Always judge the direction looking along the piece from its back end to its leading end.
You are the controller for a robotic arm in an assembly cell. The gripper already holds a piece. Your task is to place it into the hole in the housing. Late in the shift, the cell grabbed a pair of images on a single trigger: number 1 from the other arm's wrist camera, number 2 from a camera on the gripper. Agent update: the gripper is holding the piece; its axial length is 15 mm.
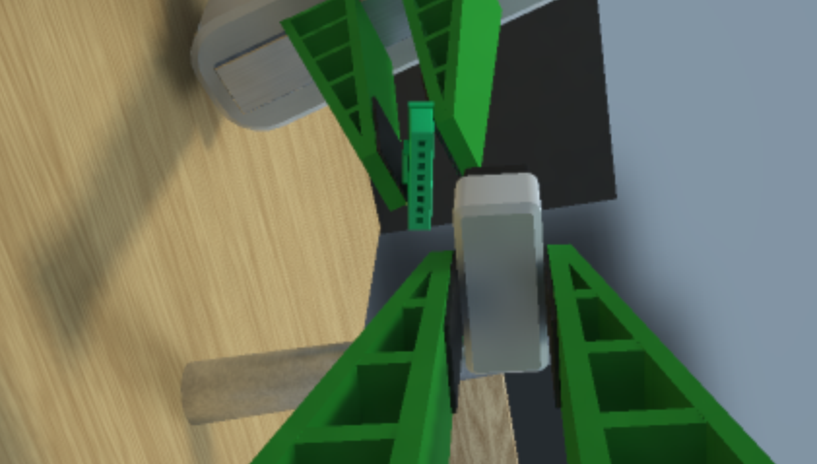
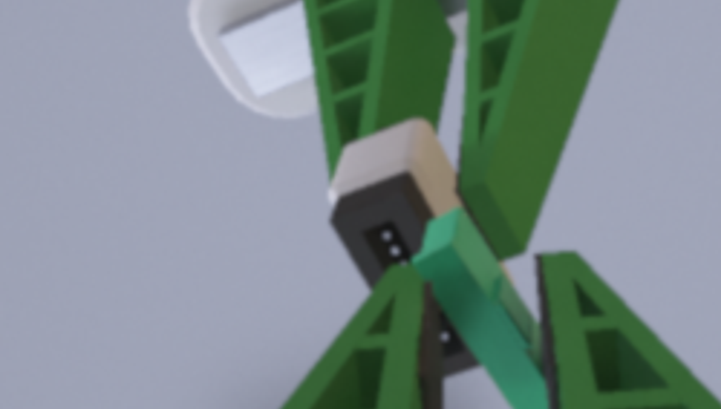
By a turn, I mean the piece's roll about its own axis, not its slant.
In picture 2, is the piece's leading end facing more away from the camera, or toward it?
Away

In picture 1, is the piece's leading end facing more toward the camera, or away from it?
Toward

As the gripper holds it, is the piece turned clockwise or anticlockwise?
Anticlockwise

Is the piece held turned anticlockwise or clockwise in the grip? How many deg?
27° anticlockwise
